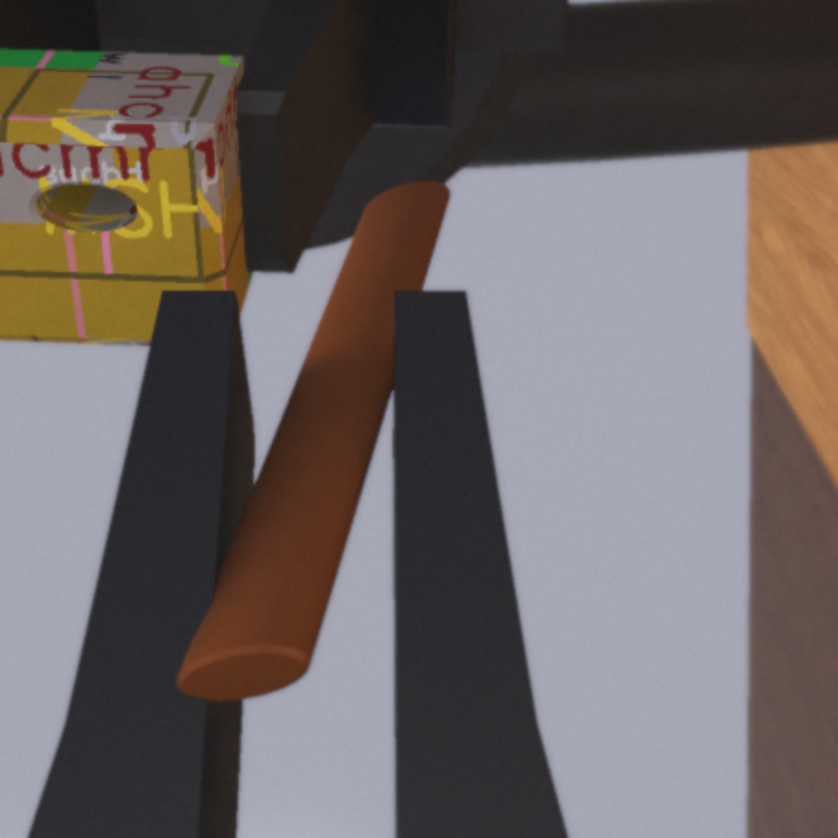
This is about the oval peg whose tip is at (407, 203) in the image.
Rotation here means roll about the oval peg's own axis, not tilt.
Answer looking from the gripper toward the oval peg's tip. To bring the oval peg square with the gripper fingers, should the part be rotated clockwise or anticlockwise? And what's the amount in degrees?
Clockwise, 24.1 degrees
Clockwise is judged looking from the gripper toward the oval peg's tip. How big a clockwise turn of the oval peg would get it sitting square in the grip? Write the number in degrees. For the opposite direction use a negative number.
24.1
